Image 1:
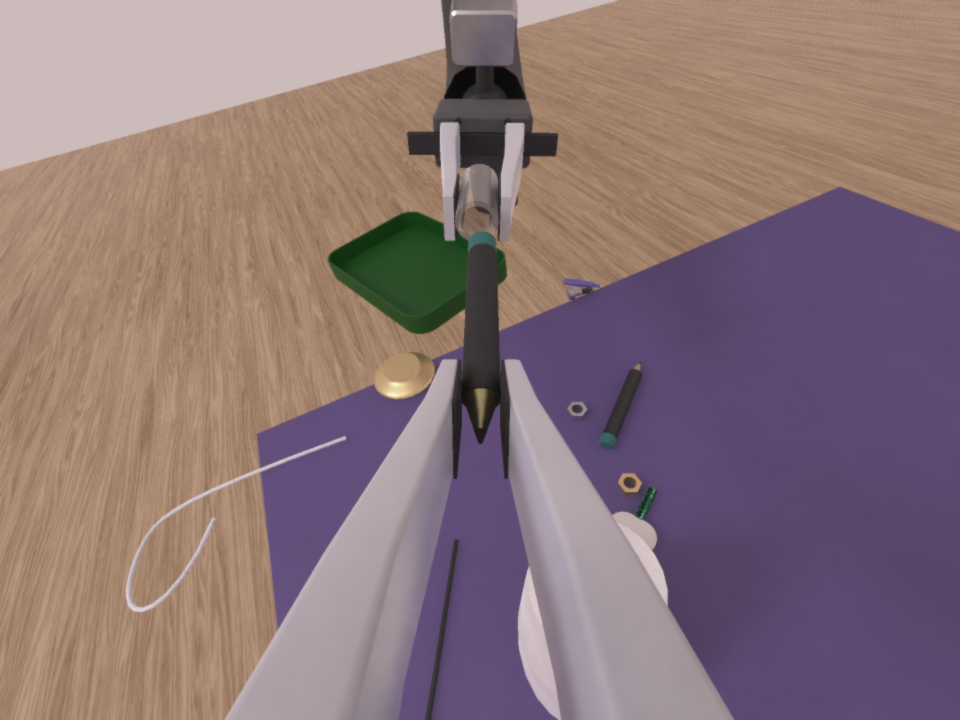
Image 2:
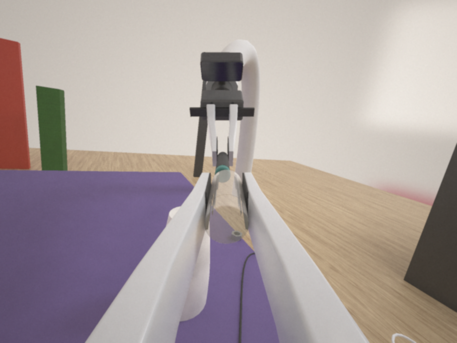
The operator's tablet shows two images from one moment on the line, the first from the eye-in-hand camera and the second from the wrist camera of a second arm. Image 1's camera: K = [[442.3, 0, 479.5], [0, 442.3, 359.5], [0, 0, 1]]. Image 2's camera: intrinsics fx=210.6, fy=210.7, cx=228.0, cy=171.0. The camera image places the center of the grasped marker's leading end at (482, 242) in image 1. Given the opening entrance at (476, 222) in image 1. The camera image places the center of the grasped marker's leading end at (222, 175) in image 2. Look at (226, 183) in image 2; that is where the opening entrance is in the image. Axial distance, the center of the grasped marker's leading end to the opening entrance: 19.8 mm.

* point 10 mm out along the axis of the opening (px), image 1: (476, 231)
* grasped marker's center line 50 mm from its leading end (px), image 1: (481, 315)
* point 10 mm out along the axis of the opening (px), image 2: (226, 178)
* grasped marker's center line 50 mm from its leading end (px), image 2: (222, 163)
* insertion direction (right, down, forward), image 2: [0.01, 0.32, -0.95]
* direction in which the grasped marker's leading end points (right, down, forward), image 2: [0.03, 0.23, -0.97]
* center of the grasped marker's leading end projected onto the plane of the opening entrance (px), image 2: (222, 184)
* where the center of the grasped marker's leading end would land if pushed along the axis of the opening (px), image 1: (483, 223)

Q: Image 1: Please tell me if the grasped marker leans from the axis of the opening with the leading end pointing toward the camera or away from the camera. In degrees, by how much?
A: toward, 5°

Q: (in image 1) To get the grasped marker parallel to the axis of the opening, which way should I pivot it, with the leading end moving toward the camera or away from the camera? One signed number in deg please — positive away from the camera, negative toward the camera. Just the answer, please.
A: 5

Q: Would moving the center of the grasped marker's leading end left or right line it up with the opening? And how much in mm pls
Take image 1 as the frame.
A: left, 3 mm

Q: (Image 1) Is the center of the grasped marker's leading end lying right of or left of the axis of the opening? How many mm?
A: right, 3 mm

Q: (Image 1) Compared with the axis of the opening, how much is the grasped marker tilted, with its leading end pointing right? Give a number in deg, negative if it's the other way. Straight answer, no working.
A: -1
